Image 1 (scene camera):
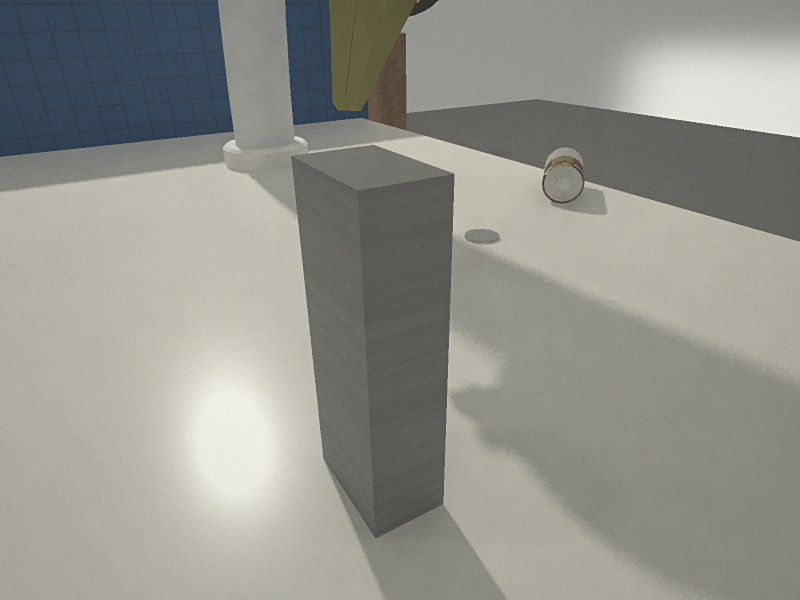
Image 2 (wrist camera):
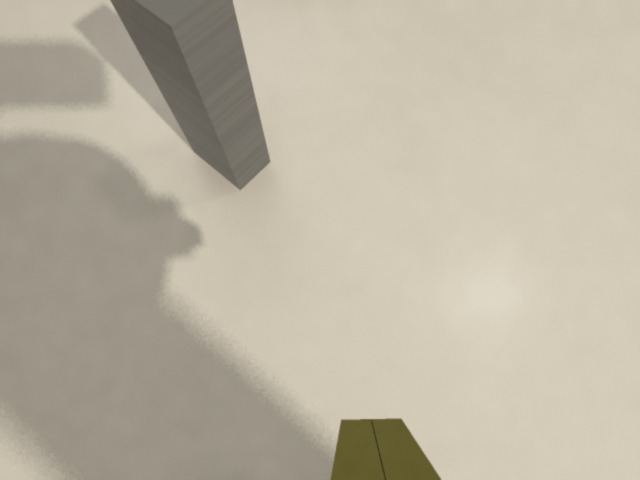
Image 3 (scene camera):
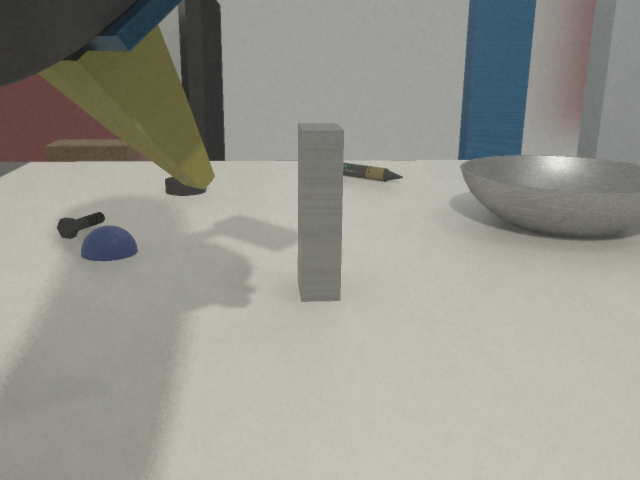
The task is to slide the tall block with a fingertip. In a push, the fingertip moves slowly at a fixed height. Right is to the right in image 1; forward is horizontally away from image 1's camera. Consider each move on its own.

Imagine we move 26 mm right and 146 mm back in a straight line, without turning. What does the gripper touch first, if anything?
The tall block

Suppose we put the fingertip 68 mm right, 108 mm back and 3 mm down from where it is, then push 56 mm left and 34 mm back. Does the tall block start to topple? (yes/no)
yes
